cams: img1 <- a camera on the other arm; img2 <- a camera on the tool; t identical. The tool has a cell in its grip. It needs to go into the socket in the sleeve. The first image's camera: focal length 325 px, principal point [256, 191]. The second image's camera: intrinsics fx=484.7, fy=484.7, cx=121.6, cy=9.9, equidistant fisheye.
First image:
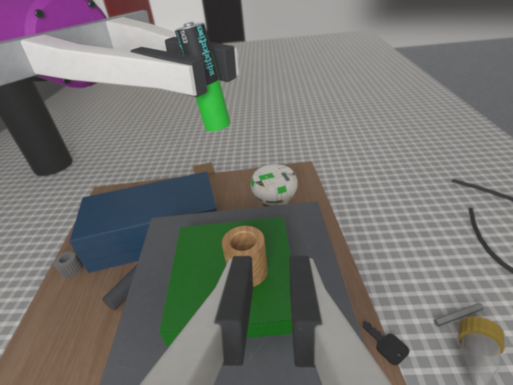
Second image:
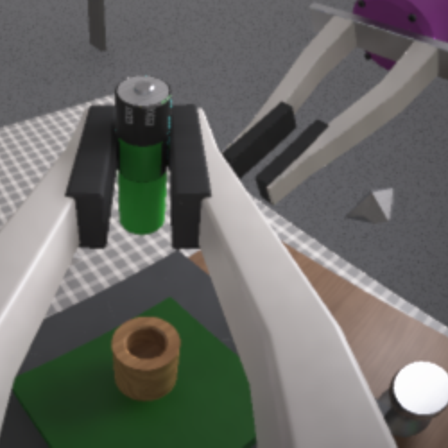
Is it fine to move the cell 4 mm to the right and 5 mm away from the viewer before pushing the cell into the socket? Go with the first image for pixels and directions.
No. That move goes the wrong way. Tilt the cell's rear end 6.1 degrees to the right and 4.4 degrees toward the viewer, pivoting on its lower end. Shift the cell 4 mm to the right and 5 mm toward the viewer. Then slide it straight in.
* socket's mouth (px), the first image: [243, 240]
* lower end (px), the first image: [218, 126]
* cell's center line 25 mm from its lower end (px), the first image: [204, 80]
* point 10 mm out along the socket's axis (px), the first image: [241, 229]
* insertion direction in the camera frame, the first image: [0.09, 0.80, 0.60]
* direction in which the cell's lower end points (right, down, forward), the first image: [0.20, 0.82, 0.54]
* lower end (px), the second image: [141, 218]
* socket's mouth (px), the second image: [145, 342]
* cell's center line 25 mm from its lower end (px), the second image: [142, 162]
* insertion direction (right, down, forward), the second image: [0.03, 0.95, 0.32]
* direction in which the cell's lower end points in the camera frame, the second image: [0.02, 0.90, 0.44]
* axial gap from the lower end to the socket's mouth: 84 mm
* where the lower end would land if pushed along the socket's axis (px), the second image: [142, 353]
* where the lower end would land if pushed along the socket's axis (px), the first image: [237, 236]
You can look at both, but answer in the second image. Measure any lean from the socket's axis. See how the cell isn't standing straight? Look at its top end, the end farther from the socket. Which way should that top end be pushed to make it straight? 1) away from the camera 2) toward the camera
1
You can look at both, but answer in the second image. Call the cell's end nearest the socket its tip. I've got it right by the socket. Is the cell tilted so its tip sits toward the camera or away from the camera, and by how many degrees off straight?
Tip away from the camera, 7.4°
